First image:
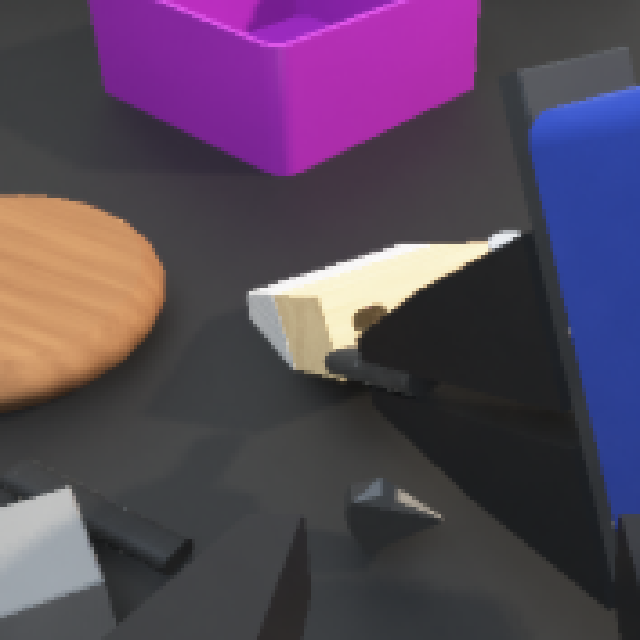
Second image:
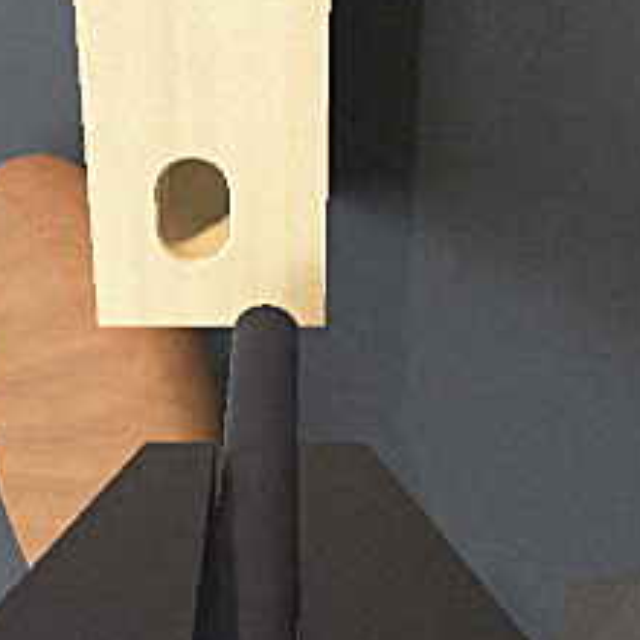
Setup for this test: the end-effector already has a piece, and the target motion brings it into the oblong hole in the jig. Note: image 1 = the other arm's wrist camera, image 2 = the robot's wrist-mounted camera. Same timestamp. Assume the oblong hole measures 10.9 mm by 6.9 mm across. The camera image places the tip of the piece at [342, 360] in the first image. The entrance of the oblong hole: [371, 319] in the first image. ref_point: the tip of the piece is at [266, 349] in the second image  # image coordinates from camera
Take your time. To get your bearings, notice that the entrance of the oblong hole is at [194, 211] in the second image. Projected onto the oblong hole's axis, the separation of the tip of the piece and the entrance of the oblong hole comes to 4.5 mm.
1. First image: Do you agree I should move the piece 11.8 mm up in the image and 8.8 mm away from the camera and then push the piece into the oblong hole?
Not yet. Tilt the piece's rear end 3.2° away from the camera, pivoting on its leading end. Then make that move, and slide it straight in.
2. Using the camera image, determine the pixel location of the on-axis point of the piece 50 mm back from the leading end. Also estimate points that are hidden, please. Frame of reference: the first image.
[424, 378]
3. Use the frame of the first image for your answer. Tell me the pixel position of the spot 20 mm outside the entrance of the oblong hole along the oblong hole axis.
[405, 322]
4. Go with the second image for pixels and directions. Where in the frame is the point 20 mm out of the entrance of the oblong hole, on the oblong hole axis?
[178, 306]
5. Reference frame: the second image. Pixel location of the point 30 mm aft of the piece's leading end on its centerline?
[256, 555]
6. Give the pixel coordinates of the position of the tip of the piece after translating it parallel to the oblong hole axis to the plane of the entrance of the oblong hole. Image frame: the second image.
[266, 327]
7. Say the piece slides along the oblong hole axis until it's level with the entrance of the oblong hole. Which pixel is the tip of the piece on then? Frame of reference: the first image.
[335, 359]
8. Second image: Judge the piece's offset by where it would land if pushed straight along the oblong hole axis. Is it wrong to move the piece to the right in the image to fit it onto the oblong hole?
Yes
